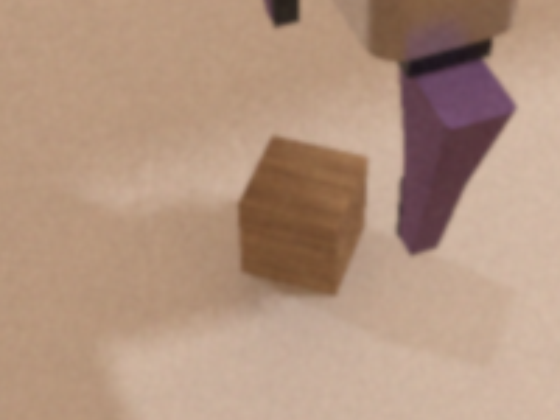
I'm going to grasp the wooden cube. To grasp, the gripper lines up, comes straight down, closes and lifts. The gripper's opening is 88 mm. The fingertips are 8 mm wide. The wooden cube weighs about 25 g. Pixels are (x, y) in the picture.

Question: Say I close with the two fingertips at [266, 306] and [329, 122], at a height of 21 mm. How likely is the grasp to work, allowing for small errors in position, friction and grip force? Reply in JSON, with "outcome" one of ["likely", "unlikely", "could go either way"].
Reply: {"outcome": "likely"}
